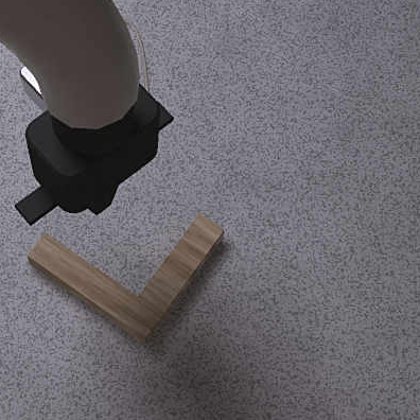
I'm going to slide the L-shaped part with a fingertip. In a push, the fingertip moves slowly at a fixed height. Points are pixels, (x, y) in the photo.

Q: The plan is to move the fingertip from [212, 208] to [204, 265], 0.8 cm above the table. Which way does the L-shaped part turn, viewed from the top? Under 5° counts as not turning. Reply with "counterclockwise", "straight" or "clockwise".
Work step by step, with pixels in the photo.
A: In the photo, it goes mostly down.
The center of mass is at [131, 278].
The push's line passes right of the center of mass.
Pushing down, right of the center of mass, turns it clockwise.
Answer: clockwise
